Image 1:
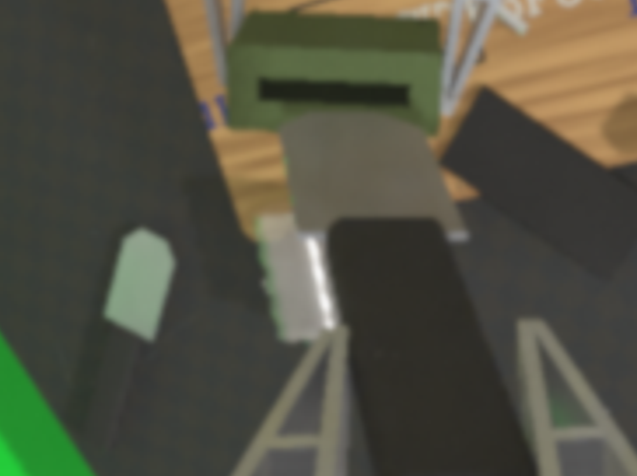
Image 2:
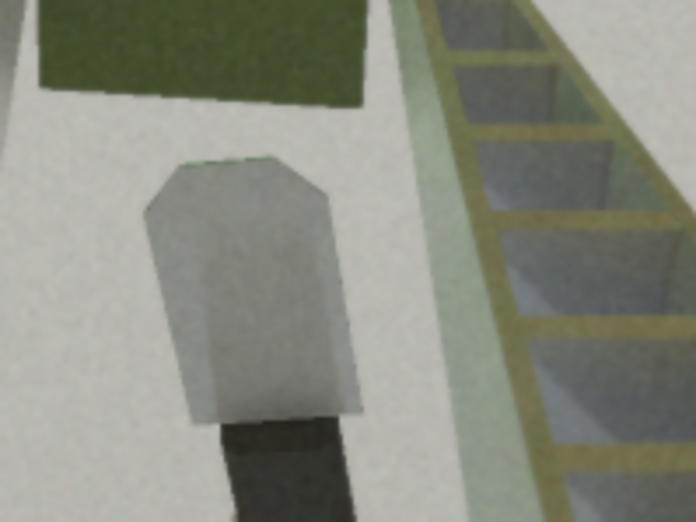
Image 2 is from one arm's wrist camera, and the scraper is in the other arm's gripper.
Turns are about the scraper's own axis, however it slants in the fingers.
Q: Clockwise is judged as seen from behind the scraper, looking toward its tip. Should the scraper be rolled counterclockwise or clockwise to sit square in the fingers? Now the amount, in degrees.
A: Counterclockwise, 6.5°

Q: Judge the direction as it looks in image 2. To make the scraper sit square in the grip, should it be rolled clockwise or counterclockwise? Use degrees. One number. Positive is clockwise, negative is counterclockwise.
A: 6.5

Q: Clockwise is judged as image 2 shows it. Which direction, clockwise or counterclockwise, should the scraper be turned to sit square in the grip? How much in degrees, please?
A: Clockwise, 6.5°

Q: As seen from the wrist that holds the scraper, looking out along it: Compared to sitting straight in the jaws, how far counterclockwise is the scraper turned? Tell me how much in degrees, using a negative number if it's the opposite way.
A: -6.5
